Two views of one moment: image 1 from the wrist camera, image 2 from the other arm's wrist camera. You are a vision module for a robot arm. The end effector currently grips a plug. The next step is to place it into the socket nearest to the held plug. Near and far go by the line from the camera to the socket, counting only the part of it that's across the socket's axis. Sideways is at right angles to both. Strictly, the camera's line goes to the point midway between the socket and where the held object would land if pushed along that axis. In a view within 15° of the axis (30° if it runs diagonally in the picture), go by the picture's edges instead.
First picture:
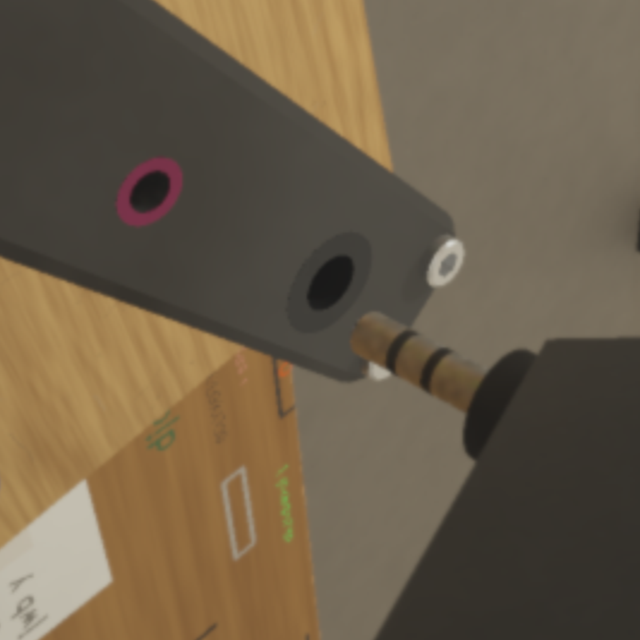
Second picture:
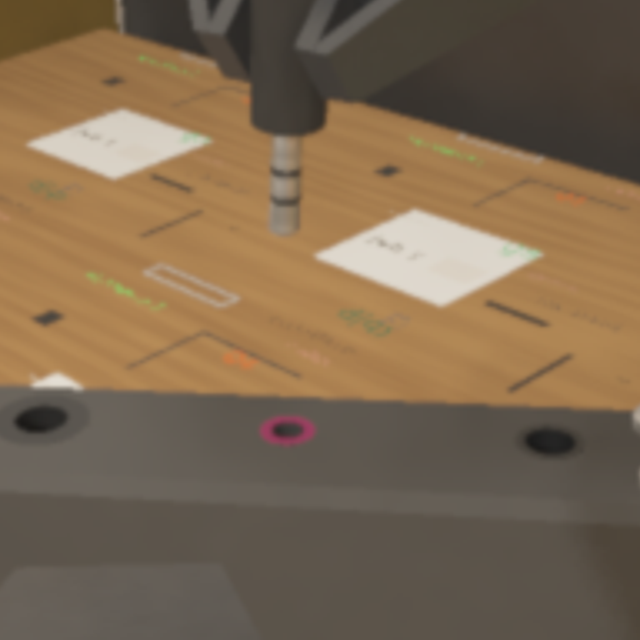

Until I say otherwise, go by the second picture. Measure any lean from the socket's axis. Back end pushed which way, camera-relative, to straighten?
Away from the camera.

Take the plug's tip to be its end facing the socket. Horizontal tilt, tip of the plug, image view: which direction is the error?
Left

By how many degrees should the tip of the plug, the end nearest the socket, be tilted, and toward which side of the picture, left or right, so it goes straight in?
3° to the right

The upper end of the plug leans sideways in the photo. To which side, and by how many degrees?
Right, 3°
